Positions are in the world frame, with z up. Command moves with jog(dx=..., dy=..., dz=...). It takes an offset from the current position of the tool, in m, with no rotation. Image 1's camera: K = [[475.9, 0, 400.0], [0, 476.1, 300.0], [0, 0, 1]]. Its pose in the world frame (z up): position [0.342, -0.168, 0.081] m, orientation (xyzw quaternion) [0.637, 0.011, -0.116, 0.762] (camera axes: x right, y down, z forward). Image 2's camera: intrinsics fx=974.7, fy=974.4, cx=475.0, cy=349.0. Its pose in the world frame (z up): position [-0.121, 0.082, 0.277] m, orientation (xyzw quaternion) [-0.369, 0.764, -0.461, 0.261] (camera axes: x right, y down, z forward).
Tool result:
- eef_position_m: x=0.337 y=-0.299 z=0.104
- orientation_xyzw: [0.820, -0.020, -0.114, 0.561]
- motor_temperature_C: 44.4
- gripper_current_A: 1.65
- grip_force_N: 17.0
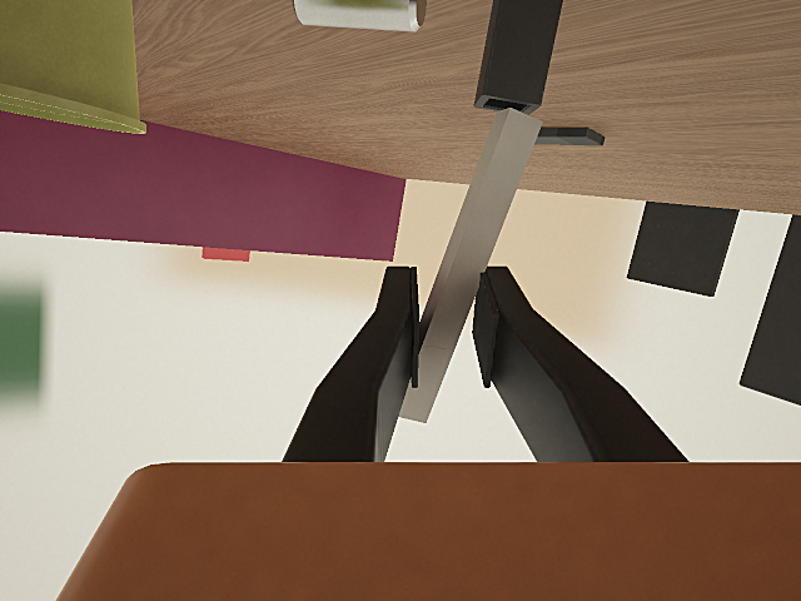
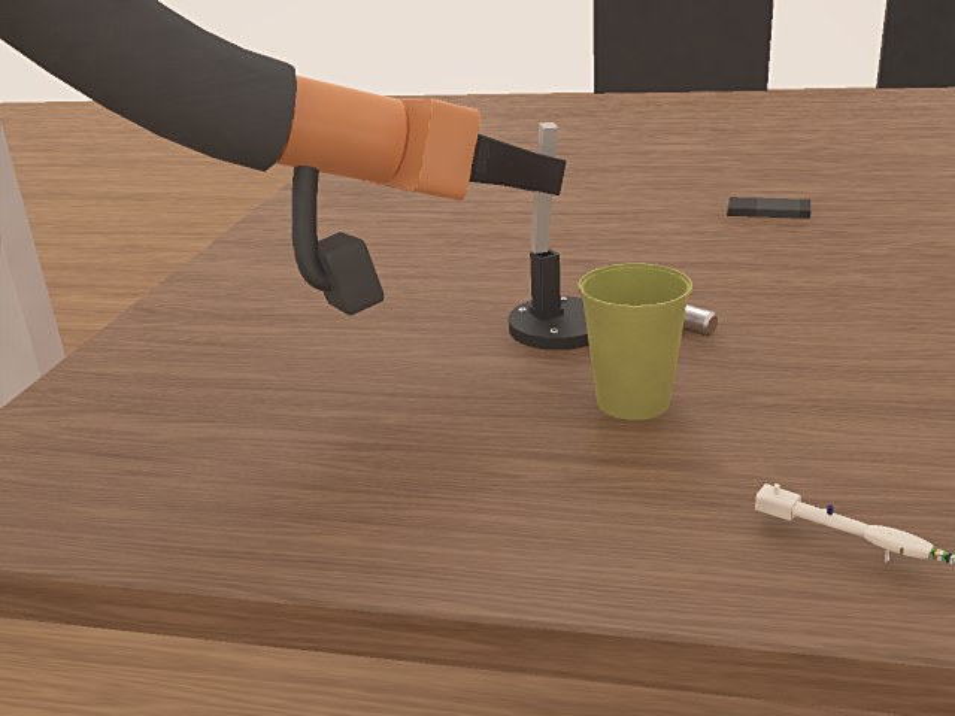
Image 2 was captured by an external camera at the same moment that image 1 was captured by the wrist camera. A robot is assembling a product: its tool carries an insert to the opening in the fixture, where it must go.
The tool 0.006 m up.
jog(dx=0.000, dy=0.000, dz=0.006)

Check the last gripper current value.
1.65 A
